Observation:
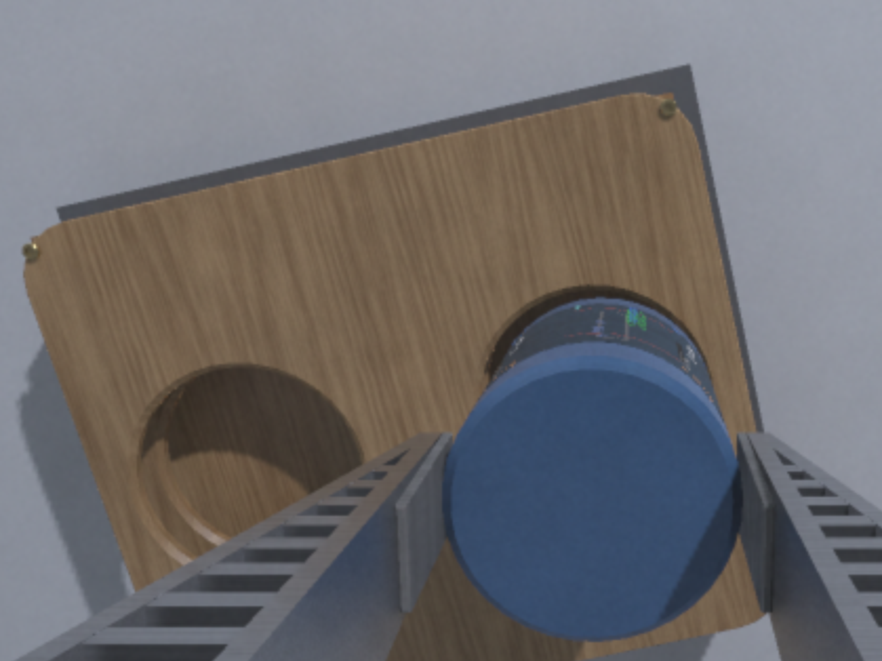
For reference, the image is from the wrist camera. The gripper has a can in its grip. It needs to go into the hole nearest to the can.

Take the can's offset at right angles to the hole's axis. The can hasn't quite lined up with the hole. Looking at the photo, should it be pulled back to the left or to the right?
It should be pulled back to the left.
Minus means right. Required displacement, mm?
2 mm
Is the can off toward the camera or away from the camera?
toward the camera
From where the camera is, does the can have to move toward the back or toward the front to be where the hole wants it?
back
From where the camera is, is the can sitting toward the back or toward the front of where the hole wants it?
front
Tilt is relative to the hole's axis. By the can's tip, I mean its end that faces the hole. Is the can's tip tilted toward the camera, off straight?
No.
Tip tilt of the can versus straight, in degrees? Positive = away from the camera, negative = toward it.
+2°
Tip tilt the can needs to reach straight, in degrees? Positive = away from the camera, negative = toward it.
-2°
